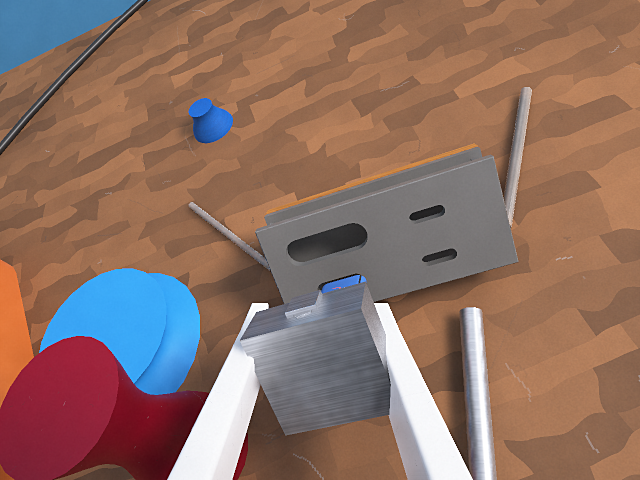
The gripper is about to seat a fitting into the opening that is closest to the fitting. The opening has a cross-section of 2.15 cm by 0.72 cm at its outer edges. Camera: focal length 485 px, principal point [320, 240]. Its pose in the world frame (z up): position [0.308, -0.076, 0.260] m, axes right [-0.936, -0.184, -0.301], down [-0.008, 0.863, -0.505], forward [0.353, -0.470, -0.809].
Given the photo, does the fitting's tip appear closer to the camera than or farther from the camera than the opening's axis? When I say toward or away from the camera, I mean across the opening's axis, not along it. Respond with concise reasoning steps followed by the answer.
Tip at [344, 285], opening at [340, 285]
Gap along the axis ≈ 2.3 mm
Pushed straight in, it lands at [344, 282]
Its miss has a component of 3.0 px closer to the camera
Scale that way ≈ 2.08 px/mm
Offset = 3.0 / 2.08 = 1.4 mm
Answer: Closer

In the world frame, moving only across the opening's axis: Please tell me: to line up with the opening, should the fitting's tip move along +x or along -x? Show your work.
Move right ≈ -1.5 mm, along [-0.95, -0.10, -0.29]
Move farther from the camera ≈ 1.5 mm, along [0.15, 0.67, -0.73]
x: -1.5 × -0.95 + 1.5 × 0.15 = 1.6 mm
Answer: +x

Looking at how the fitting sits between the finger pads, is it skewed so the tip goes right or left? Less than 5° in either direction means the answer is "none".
Right

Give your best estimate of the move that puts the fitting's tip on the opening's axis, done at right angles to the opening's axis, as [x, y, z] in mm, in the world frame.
[1.7, 1.1, -0.6]

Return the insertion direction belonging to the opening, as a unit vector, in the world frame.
[0.27, -0.74, -0.62]

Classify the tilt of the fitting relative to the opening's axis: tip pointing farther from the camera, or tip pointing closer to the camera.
Closer

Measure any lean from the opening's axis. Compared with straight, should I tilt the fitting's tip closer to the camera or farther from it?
Farther from the camera.

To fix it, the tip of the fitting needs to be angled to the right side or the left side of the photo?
It needs to be angled to the left side.

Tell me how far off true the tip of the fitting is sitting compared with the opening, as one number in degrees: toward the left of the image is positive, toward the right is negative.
-5°

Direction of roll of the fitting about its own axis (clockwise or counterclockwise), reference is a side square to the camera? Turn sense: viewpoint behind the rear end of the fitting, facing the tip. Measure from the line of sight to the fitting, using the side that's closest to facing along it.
Counterclockwise

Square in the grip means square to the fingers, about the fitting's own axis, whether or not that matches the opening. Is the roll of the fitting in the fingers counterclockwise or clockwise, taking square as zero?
Counterclockwise

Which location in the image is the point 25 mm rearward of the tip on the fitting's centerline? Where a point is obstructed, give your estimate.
[337, 313]

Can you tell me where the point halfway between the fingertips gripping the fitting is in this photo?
[320, 321]

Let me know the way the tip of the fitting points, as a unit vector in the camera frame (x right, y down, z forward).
[0.16, -0.35, 0.92]
